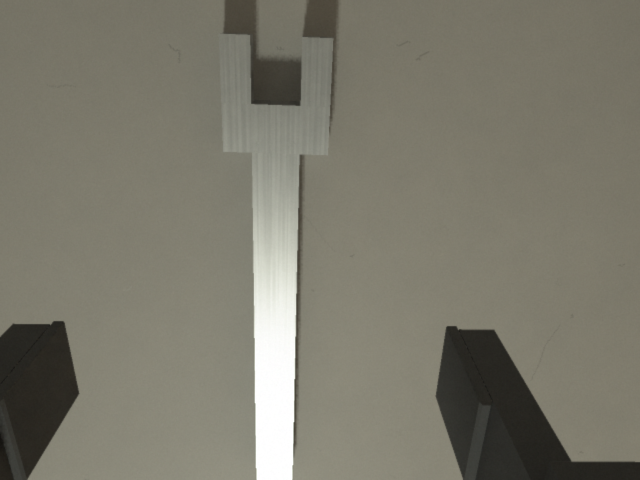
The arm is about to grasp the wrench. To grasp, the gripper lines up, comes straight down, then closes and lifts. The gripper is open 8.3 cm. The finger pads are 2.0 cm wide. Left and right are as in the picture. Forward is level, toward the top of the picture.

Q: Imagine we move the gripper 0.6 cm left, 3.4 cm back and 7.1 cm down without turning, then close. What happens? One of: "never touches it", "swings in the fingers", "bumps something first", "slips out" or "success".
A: never touches it

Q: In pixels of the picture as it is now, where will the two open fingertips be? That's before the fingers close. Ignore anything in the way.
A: (155, 315) and (373, 317)

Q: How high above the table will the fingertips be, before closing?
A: 2.3 cm
